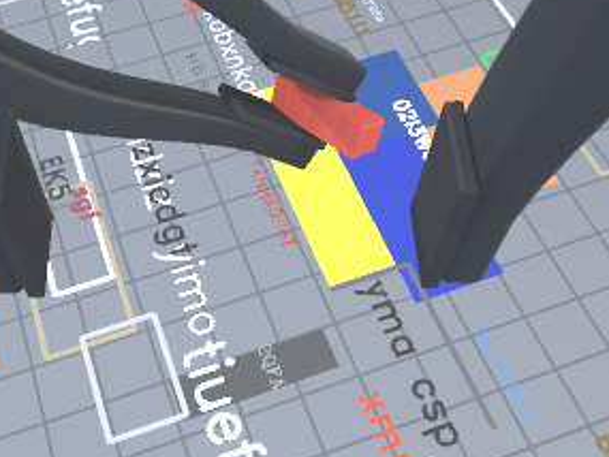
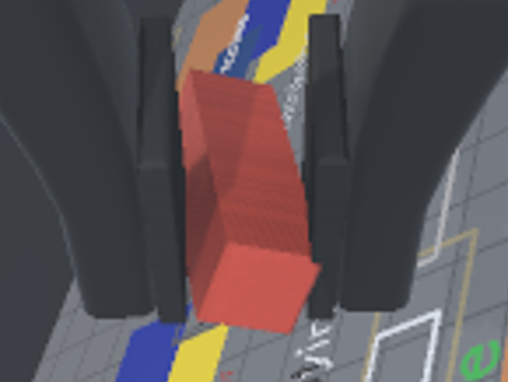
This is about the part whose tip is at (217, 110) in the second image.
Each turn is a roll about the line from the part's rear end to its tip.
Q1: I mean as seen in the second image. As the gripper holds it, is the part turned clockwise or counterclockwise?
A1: Clockwise

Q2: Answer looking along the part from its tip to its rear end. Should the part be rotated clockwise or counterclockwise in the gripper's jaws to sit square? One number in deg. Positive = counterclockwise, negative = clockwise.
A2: -19

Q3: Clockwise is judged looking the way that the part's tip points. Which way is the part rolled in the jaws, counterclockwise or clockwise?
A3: Clockwise
